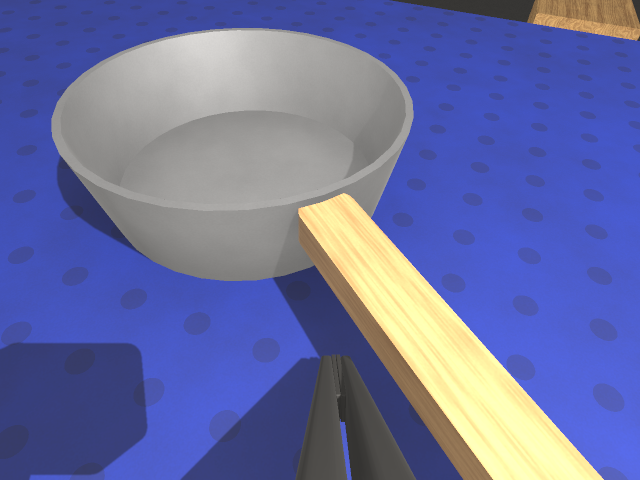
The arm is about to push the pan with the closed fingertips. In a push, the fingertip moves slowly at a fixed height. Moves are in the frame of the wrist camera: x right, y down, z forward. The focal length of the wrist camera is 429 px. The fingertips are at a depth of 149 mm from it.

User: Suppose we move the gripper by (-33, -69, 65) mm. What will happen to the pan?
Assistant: It slides along with almost no turn.
